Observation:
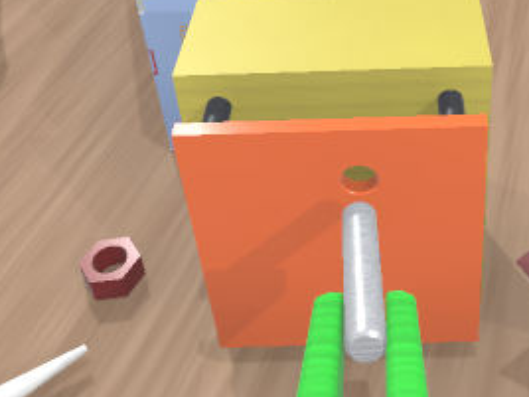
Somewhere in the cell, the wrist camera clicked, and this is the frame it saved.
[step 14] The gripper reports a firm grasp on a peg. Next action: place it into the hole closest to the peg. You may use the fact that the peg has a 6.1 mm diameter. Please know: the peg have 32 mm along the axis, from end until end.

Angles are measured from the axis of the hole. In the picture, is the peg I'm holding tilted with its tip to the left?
Yes
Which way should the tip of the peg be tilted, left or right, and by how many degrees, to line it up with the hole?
Right, 2.6 degrees
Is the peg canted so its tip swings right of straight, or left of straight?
Left
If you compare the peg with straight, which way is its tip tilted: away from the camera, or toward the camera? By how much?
Away from the camera, 10.9 degrees
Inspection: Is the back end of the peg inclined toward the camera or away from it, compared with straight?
The back end is inclined 10.9° toward the camera.
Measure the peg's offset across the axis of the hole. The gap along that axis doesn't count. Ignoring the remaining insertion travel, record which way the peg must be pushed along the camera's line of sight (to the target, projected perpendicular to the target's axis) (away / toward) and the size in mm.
Toward, 1.5 mm
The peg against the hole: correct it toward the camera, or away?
toward the camera
